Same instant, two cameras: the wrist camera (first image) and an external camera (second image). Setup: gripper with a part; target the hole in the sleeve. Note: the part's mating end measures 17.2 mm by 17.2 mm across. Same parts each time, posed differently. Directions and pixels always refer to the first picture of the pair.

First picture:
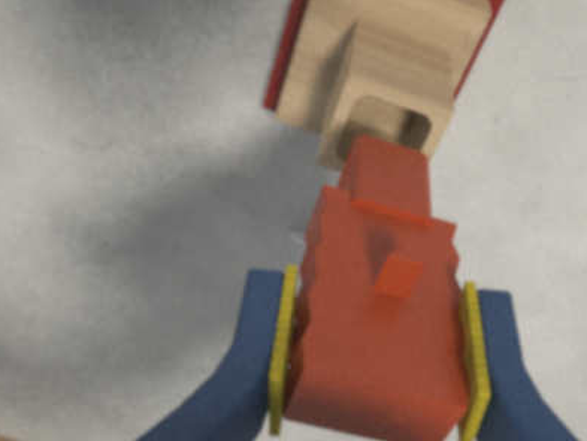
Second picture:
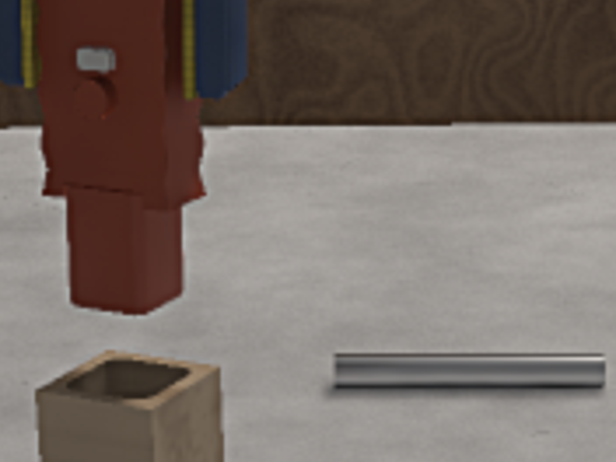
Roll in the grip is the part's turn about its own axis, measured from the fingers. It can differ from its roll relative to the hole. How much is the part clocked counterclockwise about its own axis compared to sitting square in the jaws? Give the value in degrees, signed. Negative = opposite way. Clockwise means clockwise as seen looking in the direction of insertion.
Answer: -13
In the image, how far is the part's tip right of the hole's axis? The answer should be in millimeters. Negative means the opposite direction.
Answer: 0.3
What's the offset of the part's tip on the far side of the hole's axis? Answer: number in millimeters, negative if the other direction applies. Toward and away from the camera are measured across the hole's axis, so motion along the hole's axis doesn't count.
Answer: -0.9

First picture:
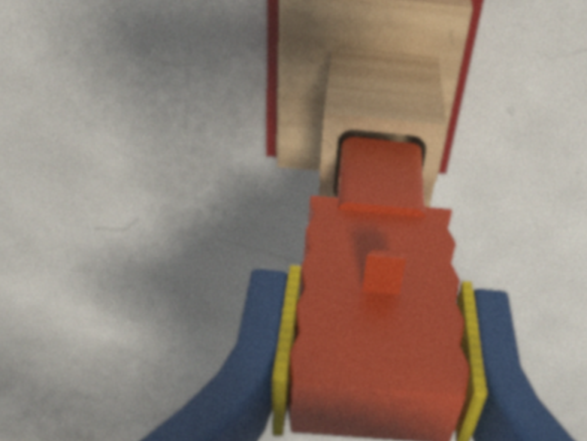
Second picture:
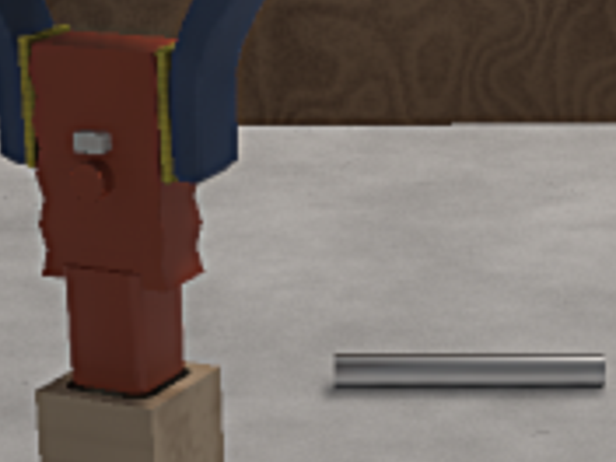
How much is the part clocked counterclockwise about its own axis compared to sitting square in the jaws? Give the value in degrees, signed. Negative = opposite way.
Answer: 0
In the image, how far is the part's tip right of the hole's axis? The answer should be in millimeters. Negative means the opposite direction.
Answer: 0.0
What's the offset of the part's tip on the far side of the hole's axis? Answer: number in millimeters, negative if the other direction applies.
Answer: 0.0

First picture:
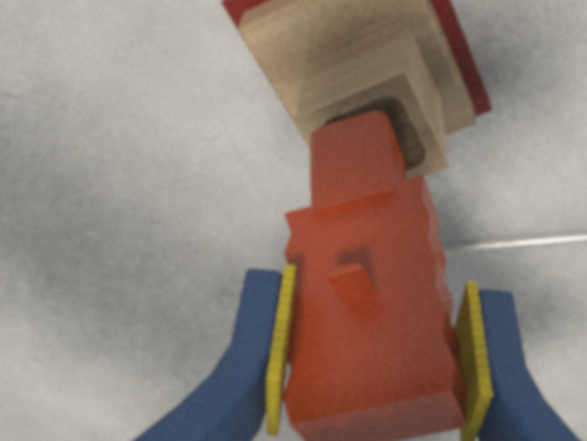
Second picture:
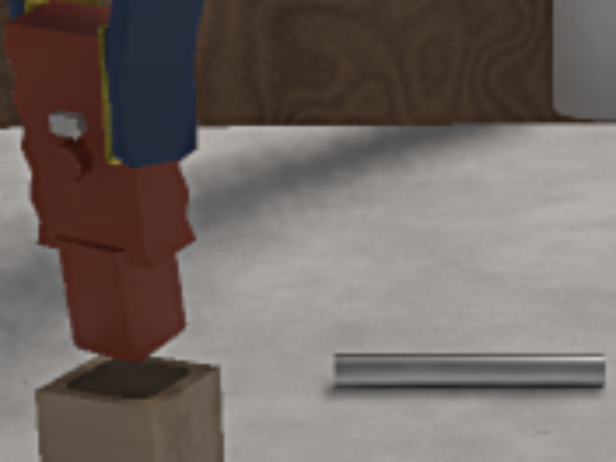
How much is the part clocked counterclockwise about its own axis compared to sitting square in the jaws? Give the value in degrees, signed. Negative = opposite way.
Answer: 23
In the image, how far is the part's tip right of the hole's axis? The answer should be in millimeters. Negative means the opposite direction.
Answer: -3.6
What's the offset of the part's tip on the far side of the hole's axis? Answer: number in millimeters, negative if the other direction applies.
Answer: -3.0

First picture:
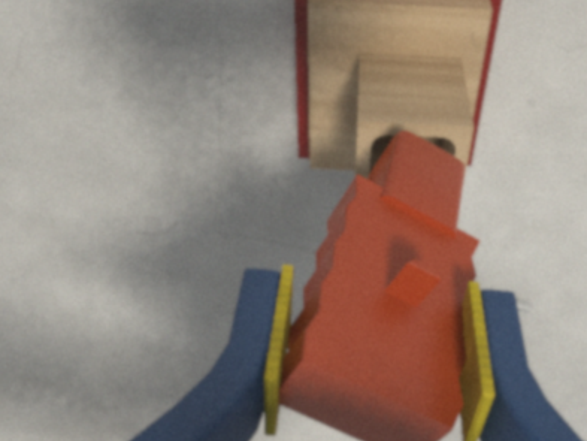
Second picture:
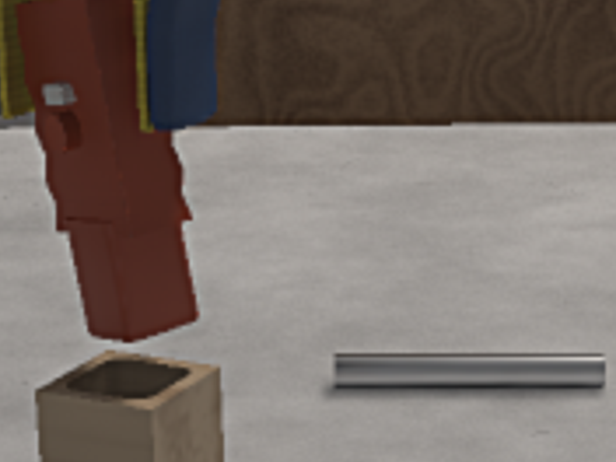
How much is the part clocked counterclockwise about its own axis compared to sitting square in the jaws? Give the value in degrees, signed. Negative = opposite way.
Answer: -21
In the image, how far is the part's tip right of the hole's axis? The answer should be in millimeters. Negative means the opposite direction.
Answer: 1.2
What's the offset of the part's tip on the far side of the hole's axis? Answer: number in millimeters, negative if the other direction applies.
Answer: -5.9

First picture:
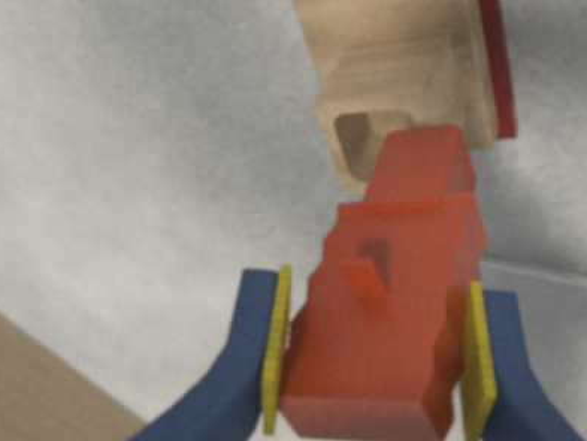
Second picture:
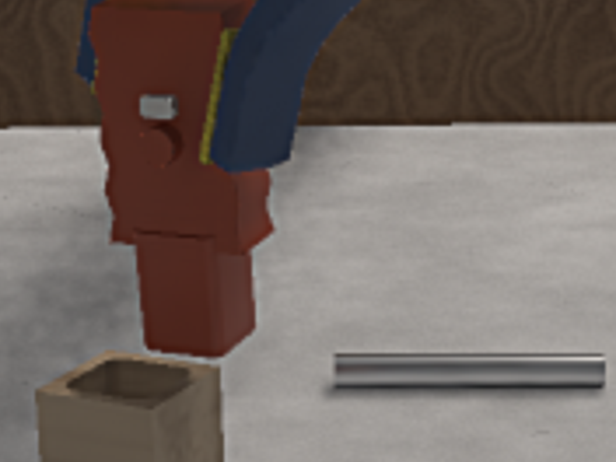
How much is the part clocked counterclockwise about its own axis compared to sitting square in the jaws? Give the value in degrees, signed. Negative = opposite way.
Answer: 25
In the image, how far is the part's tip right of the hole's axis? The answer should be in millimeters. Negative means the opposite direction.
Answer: 11.7
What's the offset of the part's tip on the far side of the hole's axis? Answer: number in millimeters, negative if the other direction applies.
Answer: -9.8

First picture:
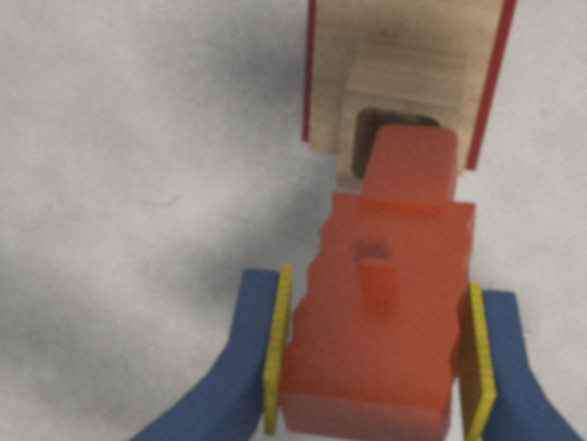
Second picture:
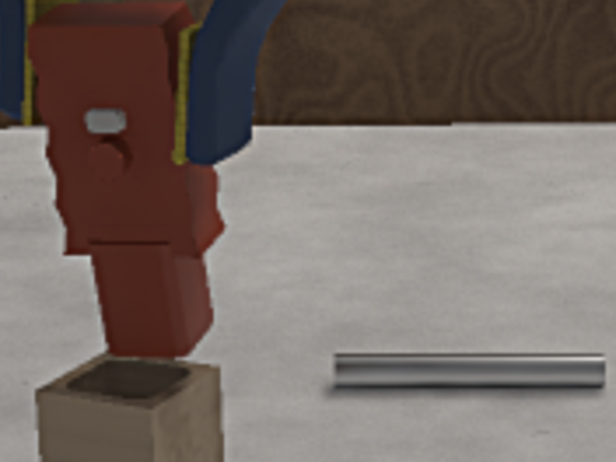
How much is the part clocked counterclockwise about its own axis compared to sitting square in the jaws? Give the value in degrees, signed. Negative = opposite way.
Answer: 10
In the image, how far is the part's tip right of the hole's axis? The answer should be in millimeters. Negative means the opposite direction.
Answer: 5.3
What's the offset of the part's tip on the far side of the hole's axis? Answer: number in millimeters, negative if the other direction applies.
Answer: -4.0
